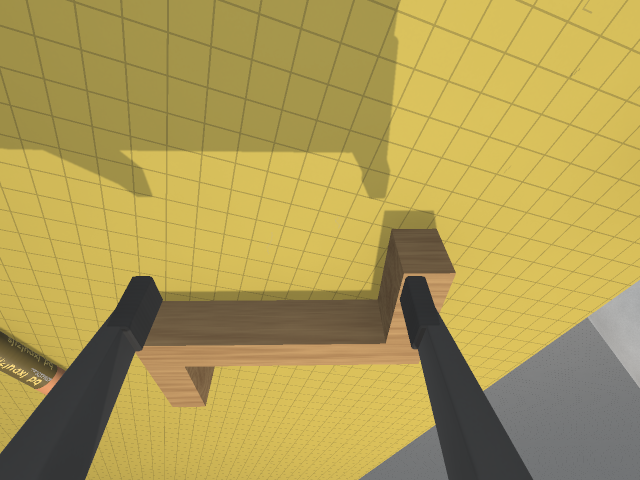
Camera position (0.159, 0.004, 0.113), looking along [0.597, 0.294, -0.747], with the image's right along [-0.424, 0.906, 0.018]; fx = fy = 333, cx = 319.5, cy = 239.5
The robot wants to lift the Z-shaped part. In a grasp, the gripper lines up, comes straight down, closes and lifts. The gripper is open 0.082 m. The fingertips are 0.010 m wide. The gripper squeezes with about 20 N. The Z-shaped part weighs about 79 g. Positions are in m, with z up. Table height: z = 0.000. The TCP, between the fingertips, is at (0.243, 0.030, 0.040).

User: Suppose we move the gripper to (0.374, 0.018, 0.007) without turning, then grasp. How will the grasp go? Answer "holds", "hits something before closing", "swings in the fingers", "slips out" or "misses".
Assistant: holds

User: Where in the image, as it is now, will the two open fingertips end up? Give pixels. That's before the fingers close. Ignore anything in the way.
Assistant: (128, 366) and (258, 365)
